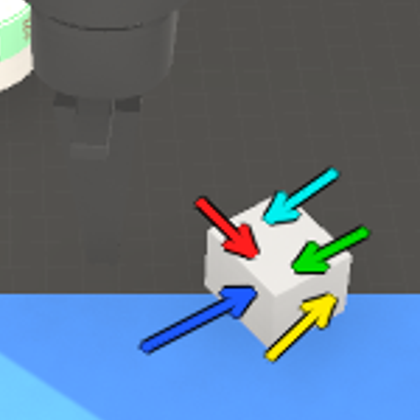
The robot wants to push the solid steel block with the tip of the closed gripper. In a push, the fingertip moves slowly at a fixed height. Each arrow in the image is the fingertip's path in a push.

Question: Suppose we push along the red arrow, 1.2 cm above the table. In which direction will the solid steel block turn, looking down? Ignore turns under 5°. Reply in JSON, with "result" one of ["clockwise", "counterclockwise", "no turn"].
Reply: {"result": "no turn"}
